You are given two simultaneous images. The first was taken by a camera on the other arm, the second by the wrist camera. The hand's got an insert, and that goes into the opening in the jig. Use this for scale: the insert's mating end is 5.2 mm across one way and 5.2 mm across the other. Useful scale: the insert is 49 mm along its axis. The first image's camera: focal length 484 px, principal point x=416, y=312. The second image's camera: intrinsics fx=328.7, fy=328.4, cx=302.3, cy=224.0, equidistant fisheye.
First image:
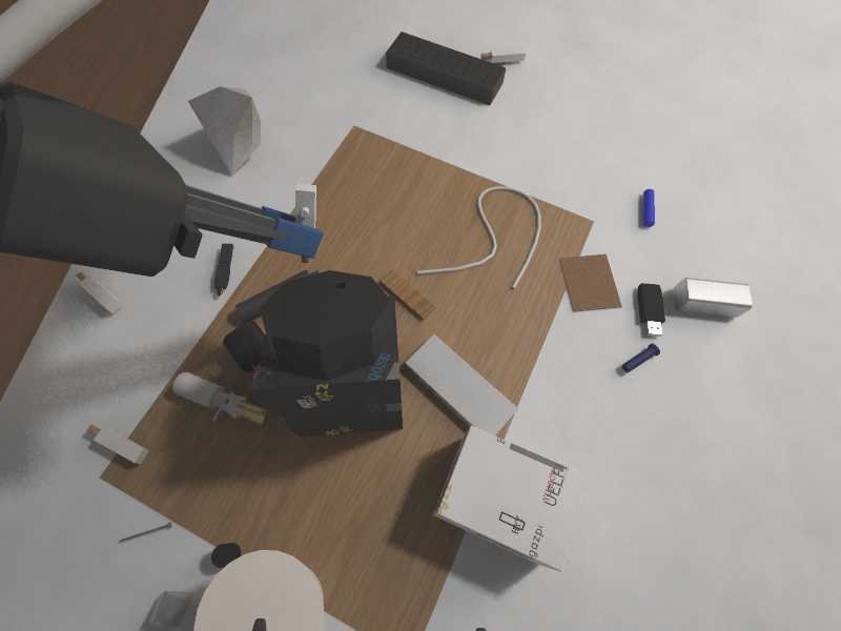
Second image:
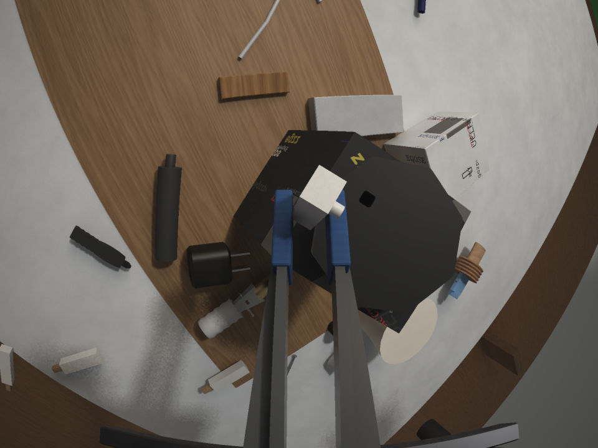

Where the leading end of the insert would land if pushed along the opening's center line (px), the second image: x=304, y=217
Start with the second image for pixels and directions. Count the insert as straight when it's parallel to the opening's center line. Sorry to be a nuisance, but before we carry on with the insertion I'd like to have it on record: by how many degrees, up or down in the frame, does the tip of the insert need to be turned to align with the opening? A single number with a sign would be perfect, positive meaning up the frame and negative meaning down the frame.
+7°
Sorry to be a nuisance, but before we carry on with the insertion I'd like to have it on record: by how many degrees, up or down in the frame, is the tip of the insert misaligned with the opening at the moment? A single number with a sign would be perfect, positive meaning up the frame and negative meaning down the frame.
-7°
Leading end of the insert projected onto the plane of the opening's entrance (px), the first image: x=307, y=270
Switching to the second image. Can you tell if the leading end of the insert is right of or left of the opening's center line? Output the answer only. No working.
Left
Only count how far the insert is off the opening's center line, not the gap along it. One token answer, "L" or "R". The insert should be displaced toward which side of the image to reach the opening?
R
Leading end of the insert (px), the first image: x=305, y=260
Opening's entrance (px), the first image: x=340, y=285
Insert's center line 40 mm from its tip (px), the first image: x=305, y=201
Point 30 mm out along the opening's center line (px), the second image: x=382, y=192
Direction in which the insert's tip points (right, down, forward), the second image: [-0.11, 0.14, 0.98]
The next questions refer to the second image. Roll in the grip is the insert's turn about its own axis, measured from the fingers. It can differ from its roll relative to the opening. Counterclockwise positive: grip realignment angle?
+31°
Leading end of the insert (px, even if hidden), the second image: x=304, y=216
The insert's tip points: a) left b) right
a
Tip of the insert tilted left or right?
Left
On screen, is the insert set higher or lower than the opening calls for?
lower
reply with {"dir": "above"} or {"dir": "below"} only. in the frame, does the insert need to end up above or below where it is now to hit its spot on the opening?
{"dir": "above"}
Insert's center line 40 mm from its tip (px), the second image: x=318, y=195
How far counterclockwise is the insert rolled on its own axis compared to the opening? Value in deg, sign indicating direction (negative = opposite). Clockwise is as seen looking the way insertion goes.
1
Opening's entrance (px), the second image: x=367, y=199
